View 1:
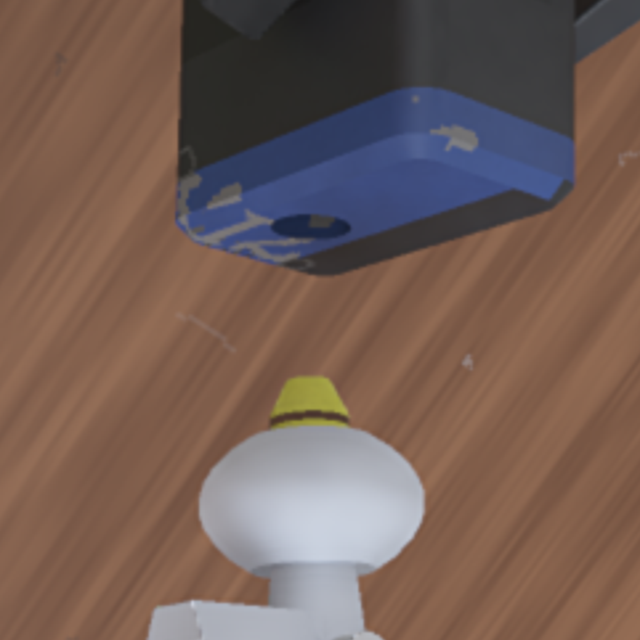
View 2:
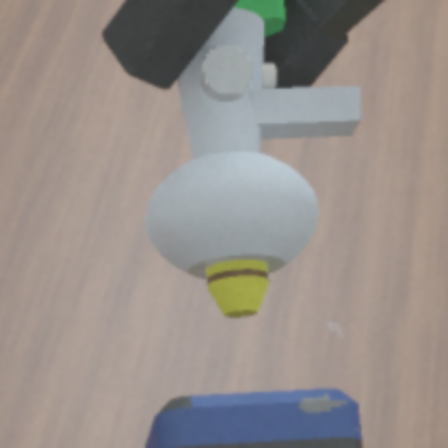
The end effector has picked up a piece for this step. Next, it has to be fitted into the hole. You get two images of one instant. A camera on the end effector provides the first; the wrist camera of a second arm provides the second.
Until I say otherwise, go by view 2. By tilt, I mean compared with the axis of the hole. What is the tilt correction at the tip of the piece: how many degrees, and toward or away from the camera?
3.3° toward the camera
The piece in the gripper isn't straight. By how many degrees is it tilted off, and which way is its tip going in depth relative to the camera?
3.3°, tip away from the camera
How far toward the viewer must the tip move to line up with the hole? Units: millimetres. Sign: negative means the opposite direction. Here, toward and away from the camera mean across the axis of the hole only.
+0.8
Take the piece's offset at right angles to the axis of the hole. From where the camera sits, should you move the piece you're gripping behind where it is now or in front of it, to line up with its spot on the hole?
In front
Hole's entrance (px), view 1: (310, 227)
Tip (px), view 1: (308, 382)
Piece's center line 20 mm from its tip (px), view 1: (314, 609)
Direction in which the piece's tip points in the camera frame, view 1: [-0.03, -0.99, 0.14]
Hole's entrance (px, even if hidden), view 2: (260, 430)
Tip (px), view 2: (240, 313)
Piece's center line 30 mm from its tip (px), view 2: (217, 52)
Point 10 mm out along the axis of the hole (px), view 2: (252, 341)
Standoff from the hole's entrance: 13.4 mm
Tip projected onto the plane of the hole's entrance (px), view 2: (250, 432)
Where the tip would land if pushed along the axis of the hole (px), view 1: (311, 232)
